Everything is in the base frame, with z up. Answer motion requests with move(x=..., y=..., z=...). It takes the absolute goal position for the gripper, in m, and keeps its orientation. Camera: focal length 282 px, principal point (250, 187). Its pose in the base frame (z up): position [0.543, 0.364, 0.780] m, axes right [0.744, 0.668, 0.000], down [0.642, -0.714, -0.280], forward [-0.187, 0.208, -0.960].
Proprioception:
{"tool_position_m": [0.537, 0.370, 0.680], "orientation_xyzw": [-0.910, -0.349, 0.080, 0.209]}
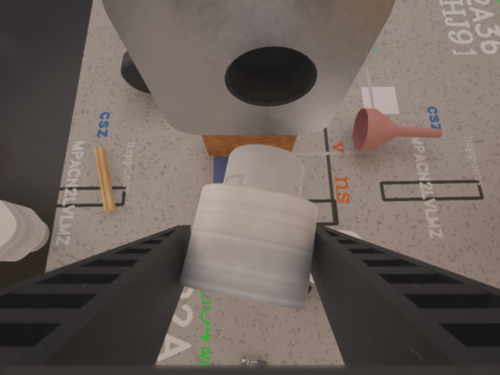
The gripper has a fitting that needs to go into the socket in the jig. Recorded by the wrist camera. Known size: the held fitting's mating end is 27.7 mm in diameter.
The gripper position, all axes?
[0.537, 0.370, 0.680]
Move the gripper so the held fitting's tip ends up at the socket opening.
move(x=0.522, y=0.387, z=0.696)
